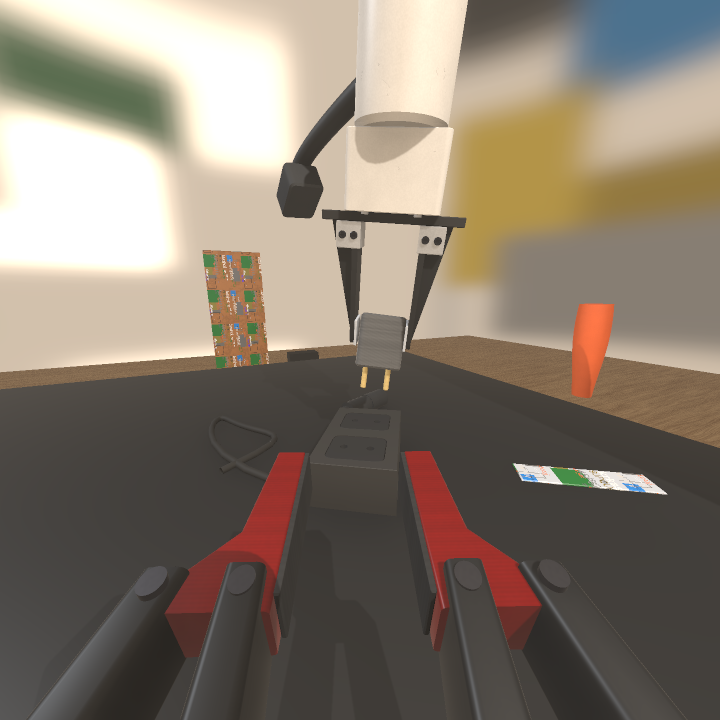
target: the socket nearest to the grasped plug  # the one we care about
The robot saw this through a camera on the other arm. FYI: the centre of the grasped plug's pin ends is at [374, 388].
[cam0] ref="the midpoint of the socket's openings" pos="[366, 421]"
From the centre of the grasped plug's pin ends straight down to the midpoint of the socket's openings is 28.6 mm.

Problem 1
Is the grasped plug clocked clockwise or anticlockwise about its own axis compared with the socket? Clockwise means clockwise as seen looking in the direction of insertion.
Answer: anticlockwise
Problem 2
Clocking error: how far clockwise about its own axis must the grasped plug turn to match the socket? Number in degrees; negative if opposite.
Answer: 10
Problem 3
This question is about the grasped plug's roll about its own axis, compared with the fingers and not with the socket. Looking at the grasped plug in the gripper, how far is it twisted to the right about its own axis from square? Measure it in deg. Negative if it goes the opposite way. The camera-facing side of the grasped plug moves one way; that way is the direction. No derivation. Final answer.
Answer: 10
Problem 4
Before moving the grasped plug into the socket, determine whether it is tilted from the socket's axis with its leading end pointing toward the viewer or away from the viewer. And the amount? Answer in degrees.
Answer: 8° toward
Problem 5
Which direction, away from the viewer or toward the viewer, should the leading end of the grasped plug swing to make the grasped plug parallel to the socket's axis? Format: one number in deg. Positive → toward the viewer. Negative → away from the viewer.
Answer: -8
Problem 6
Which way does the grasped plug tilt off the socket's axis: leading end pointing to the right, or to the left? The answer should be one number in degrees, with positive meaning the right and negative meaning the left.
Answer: -7
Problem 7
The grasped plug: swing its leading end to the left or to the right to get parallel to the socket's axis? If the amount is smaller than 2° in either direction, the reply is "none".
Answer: right
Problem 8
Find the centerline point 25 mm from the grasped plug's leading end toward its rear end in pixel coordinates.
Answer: [378, 359]
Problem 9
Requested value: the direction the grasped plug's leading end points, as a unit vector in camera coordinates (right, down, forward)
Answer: [-0.12, 0.99, 0.09]
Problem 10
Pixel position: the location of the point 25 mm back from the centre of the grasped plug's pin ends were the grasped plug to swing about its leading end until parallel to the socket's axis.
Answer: [374, 359]
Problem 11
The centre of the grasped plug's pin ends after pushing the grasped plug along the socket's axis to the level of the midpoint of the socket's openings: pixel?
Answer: [374, 420]
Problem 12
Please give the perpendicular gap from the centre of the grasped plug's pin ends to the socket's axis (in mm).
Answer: 7
